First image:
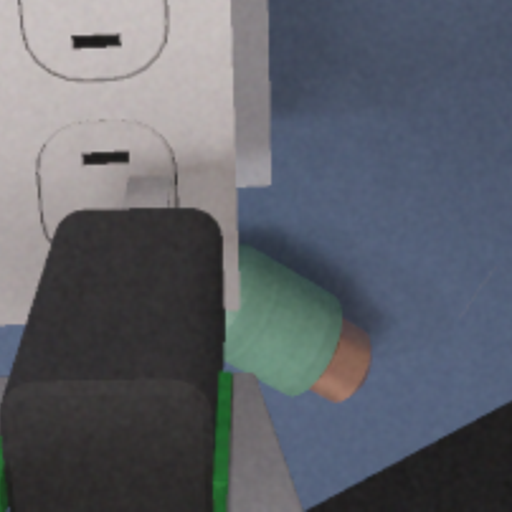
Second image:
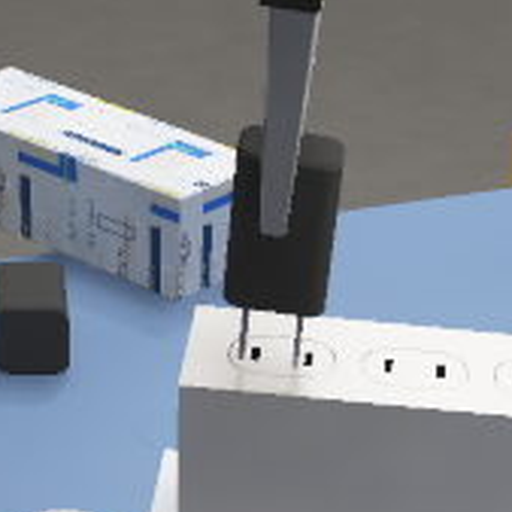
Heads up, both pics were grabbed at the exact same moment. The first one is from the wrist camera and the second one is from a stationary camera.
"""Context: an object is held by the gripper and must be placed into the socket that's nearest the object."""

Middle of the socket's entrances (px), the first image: (108, 194)
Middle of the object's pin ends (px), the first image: (152, 217)
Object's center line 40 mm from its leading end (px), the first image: (118, 414)
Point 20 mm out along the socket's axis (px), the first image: (99, 283)
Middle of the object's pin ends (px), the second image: (268, 359)
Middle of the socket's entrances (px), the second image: (282, 356)
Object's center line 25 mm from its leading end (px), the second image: (280, 254)
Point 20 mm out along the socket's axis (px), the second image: (286, 275)
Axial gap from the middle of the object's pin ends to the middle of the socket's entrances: 2.1 mm
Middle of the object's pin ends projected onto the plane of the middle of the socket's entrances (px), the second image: (268, 367)
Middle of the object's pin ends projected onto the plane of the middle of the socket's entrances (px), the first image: (153, 208)
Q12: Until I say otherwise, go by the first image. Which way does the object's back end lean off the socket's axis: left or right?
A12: Left
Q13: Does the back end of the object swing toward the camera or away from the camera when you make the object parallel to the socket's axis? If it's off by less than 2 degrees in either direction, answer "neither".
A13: Away
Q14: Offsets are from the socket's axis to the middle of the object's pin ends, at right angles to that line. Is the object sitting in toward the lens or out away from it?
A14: out
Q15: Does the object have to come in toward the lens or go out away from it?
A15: in
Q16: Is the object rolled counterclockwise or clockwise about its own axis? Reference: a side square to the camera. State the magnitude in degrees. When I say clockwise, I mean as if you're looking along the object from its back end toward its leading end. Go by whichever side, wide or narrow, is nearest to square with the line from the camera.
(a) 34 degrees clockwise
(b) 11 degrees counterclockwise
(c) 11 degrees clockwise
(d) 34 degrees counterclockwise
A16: b
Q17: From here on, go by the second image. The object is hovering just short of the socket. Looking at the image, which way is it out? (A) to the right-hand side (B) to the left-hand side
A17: B
